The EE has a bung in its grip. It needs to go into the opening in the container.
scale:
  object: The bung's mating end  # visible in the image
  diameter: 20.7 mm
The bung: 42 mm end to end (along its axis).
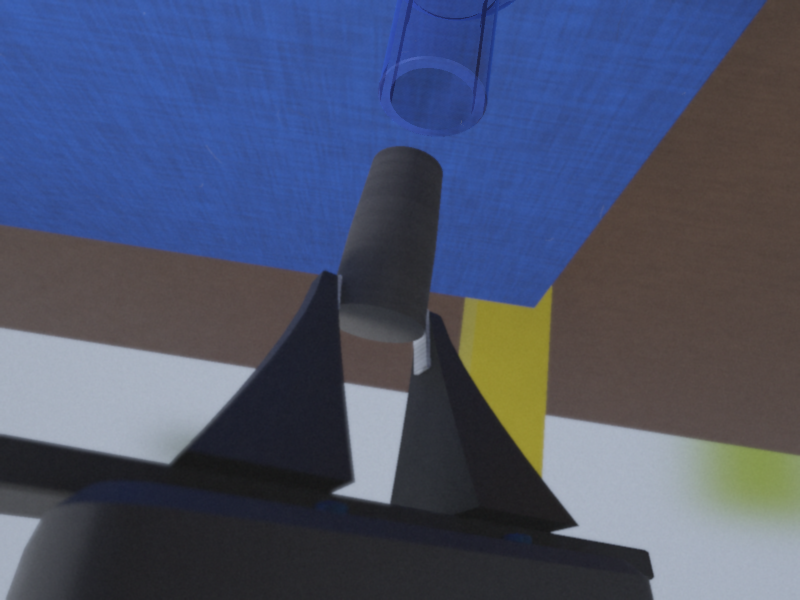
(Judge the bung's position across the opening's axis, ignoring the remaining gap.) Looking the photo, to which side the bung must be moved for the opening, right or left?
Right

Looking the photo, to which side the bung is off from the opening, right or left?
Left

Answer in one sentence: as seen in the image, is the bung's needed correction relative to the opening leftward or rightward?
Its needed correction is rightward.

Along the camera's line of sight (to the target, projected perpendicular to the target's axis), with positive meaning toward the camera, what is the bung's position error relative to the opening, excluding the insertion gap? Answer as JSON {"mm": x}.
{"mm": -5.4}

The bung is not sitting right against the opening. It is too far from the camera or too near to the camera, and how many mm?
Too far from the camera, by 5.4 mm.

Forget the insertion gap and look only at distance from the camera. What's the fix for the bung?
Move it toward the camera.

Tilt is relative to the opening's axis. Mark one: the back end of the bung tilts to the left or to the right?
left

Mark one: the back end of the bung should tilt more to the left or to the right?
right

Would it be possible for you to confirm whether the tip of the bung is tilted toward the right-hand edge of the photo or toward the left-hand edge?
It is tilted toward the right-hand edge.
